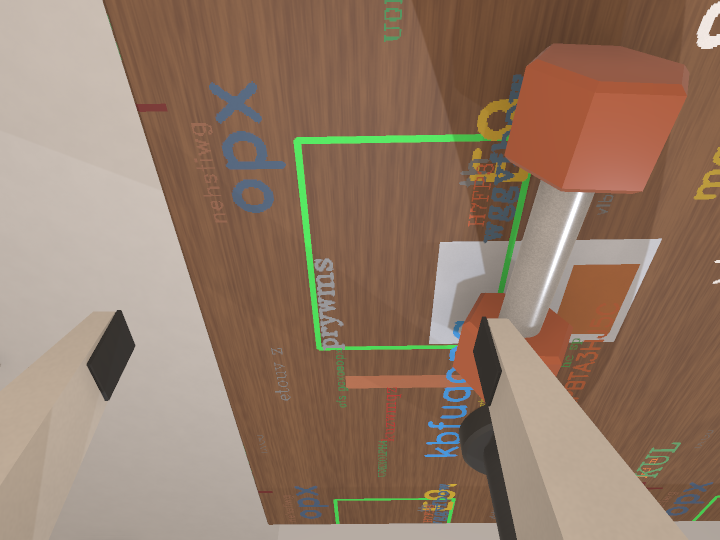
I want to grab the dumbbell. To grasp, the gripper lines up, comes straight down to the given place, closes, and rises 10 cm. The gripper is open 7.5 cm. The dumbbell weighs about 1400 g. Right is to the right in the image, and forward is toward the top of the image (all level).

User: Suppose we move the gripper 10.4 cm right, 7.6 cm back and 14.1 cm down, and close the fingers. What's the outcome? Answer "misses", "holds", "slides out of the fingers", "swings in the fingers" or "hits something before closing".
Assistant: holds
